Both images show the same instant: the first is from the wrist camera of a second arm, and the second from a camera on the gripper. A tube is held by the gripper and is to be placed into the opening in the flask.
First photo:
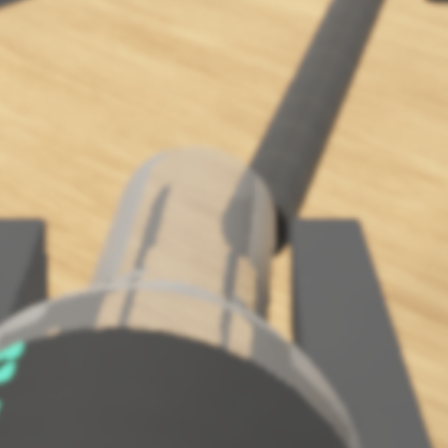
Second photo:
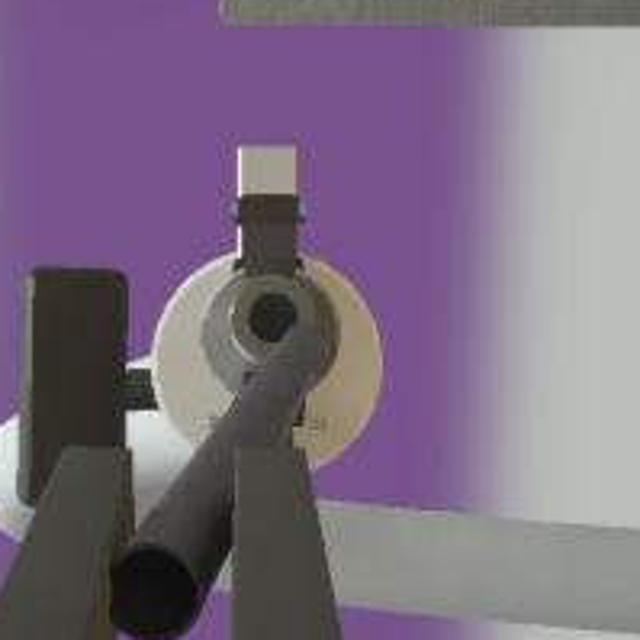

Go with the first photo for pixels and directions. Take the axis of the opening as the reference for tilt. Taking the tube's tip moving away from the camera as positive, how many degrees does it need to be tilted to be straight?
-8°

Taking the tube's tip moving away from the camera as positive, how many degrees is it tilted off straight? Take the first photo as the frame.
8°

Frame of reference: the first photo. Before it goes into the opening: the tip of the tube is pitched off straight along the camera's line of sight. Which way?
Away from the lens

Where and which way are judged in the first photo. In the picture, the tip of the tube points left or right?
left

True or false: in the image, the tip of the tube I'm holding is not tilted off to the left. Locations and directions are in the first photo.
False

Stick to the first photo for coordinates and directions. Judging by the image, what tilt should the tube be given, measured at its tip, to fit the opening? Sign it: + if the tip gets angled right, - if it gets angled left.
9°

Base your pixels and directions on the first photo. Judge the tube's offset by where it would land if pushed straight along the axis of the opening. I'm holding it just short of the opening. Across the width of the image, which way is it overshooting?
To the right.

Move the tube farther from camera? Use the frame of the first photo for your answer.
No
